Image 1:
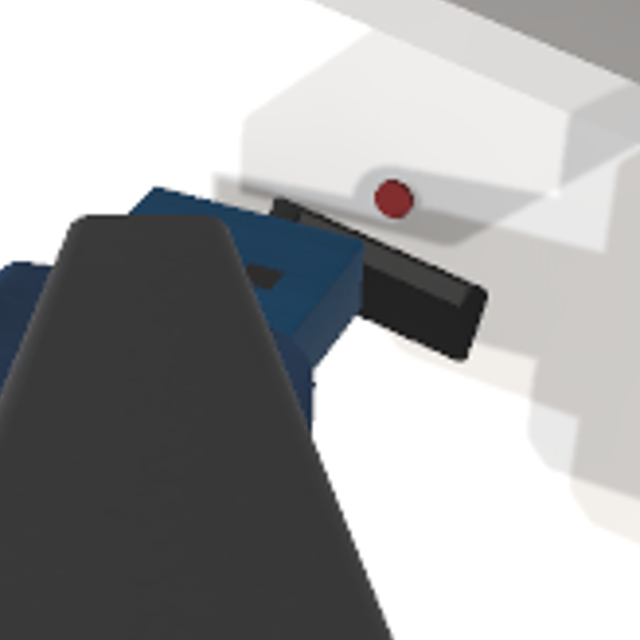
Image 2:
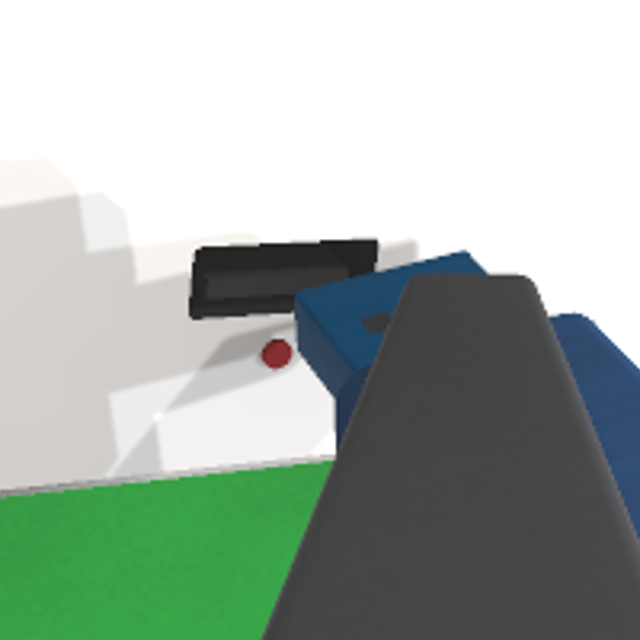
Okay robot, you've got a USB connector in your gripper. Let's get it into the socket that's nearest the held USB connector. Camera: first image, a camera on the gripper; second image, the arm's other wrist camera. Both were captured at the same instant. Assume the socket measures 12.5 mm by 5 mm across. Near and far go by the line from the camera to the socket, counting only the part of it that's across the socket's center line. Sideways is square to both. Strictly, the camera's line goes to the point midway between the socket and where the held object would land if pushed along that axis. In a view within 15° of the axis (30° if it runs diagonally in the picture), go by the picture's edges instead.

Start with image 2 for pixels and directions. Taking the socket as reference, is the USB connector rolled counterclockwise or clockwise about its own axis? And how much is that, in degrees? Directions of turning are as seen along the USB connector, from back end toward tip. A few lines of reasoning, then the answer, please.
Across its tip, its midline runs from (293, 321) to (466, 278)
Matched to the socket, that would run from (294, 305) to (465, 293)
So it's rolled about 11° counterclockwise
So: 11° counterclockwise
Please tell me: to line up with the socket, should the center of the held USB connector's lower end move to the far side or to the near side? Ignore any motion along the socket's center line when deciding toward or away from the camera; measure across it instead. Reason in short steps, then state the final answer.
Image 2: tip at (381, 299), socket at (285, 278)
Image 1: tip at (257, 247), socket at (370, 280)
Let g be the gap along the axis, d the offset away from image 2's camera, and s the offset to the right in image 2
s ≈ 3.9 mm
In image 2 it looks 4.8 mm out along the axis: 0.59 g + 0.8 d - 0.02 s = 4.8
In image 1 it looks 2.3 mm out along the axis: 0.61 g - 0.41 d + 0.68 s = 2.3
Solving: g = 2.4 mm, d = 4.4 mm
So: near side
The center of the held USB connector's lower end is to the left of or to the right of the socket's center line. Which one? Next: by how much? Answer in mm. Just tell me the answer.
3.9 mm right
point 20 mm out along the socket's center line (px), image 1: (207, 489)
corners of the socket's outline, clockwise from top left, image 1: (274, 193), (491, 291), (465, 365), (255, 269)
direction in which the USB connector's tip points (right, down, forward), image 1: [0.42, -0.61, 0.67]
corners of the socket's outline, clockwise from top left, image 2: (194, 247), (380, 237), (369, 307), (187, 320)
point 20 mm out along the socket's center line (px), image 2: (421, 449)
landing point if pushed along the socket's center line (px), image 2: (366, 281)
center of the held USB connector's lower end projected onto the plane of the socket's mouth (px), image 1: (275, 226)
